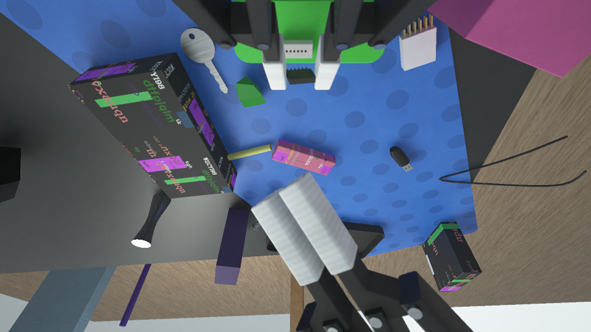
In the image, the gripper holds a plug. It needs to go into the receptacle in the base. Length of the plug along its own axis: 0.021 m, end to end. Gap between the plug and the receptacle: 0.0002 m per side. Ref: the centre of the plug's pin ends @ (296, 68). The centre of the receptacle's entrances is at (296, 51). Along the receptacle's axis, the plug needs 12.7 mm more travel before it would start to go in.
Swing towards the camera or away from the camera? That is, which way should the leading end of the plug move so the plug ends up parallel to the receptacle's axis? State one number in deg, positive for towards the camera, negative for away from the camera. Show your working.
Leading end at (296, 68)
20 mm back along its center line: (302, 80)
If it were straight, that would be at (296, 83)
The difference has a component of 2.6 px towards the camera
At about 1.56 px/mm, that's 2.6 / 1.56 = 1.7 mm
Its rear end leans asin(1.7 / 20) = 5° that way, so its leading end points away from the camera
Answer: 5

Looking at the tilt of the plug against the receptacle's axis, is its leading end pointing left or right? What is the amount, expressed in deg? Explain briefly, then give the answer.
Leading end at (296, 68)
20 mm back along its center line: (302, 80)
If it were straight, that would be at (296, 83)
The difference has a component of 6.1 px right
At about 1.66 px/mm, that's 6.1 / 1.66 = 3.7 mm
Its rear end leans asin(3.7 / 20) = 11° that way, so its leading end points left
Answer: Left, 11°

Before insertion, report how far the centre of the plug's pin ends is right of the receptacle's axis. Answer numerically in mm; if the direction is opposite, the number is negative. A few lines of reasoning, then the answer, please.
Leading end at (296, 68), receptacle at (296, 51)
Gap along the axis ≈ 12.7 mm
Pushed straight in, it lands at (296, 60)
Its miss has a component of 0.4 px right
Scale that way ≈ 1.45 px/mm
Offset = 0.4 / 1.45 = 0.3 mm
Answer: 0.3

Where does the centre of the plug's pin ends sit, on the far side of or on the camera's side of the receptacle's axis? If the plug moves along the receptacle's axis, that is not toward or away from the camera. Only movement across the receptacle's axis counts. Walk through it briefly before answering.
Leading end at (296, 68), receptacle at (296, 51)
Gap along the axis ≈ 12.7 mm
Pushed straight in, it lands at (296, 60)
Its miss has a component of 9.2 px away from the camera
Scale that way ≈ 1.48 px/mm
Offset = 9.2 / 1.48 = 6.2 mm
Answer: Far side

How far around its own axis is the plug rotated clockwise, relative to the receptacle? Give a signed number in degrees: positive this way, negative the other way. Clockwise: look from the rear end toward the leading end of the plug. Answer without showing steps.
0

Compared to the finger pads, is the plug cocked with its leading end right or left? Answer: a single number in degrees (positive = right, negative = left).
-11
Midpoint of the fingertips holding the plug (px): (300, 77)
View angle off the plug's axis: 22°
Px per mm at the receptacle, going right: 1.5
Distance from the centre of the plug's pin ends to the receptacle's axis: 6.2 mm
